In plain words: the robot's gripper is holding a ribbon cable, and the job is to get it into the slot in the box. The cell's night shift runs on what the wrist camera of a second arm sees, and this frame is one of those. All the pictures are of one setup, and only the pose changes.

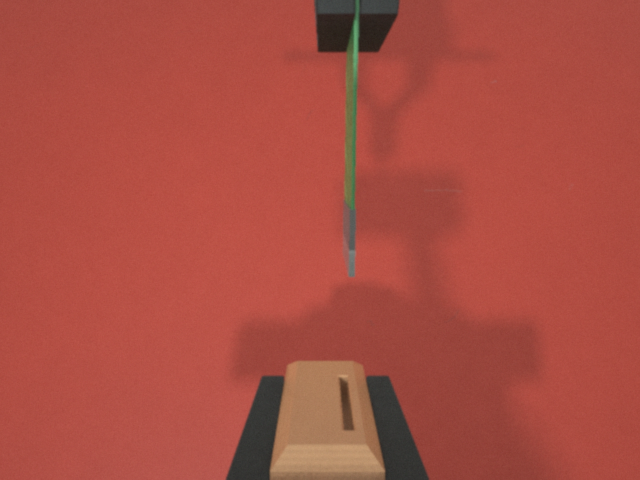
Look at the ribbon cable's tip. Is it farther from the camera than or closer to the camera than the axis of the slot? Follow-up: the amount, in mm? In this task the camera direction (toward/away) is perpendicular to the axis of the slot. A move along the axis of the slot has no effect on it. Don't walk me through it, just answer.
0.0 mm
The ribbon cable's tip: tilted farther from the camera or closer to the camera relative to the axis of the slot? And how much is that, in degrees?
0°
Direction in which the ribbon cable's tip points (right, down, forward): [0.00, 0.98, 0.20]

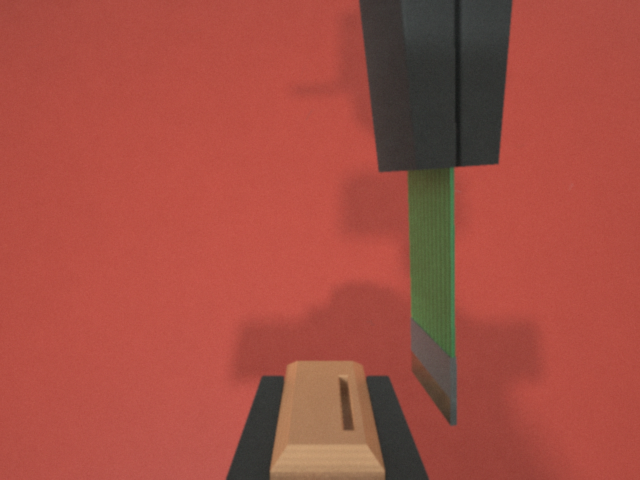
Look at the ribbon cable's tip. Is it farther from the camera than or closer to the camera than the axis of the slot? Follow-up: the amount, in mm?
Closer, 5.4 mm
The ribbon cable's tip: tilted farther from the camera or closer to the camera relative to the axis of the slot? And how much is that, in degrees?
Closer, 1°
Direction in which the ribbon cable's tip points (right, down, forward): [0.07, 0.98, 0.17]

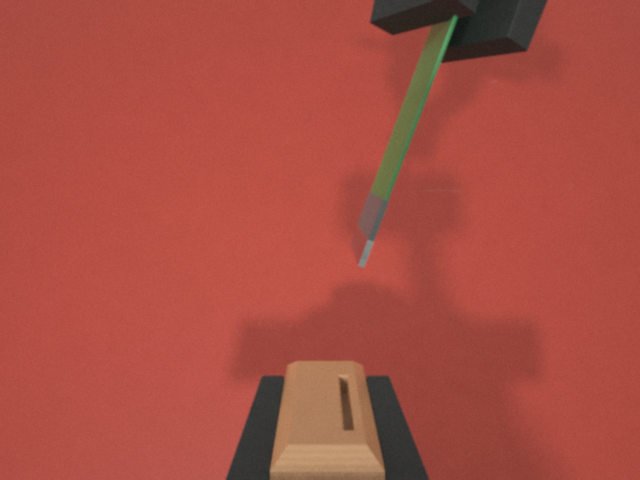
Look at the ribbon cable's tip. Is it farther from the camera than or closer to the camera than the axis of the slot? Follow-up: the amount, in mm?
Closer, 1.1 mm
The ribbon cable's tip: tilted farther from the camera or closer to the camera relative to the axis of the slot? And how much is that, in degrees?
Closer, 2°
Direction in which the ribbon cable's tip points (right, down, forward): [-0.33, 0.93, 0.19]

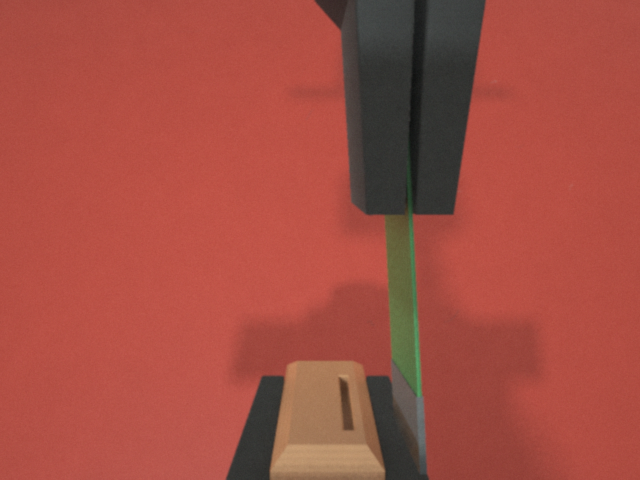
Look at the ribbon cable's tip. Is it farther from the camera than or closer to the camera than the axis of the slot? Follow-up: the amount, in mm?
Closer, 10.6 mm
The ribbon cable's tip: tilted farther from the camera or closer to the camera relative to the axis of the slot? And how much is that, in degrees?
Closer, 10°
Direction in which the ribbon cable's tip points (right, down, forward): [0.05, 1.00, 0.02]
